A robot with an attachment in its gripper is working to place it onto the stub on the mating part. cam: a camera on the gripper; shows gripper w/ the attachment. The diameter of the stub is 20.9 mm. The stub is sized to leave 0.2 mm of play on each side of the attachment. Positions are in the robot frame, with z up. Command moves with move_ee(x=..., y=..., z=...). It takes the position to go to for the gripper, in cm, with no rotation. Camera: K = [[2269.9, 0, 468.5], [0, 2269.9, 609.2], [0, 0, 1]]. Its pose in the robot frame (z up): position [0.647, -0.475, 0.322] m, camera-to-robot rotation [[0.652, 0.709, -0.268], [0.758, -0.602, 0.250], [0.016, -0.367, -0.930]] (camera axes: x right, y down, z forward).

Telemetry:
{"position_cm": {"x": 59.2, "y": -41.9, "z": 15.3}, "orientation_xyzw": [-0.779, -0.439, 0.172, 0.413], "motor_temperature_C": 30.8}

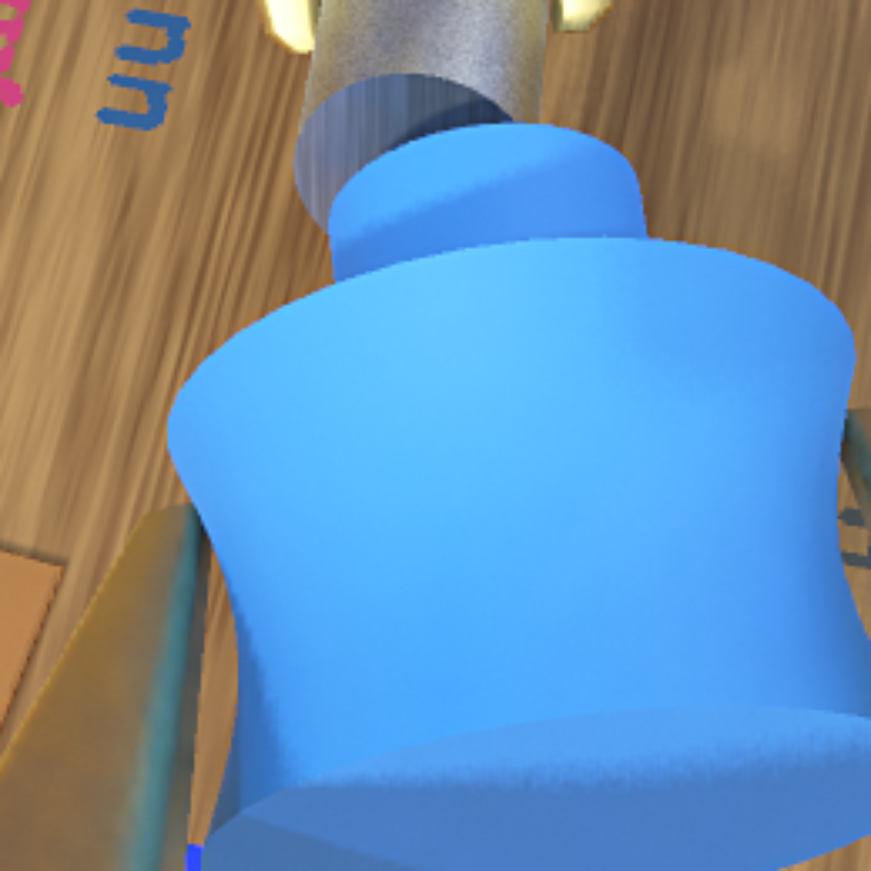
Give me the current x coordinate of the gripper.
59.2 cm
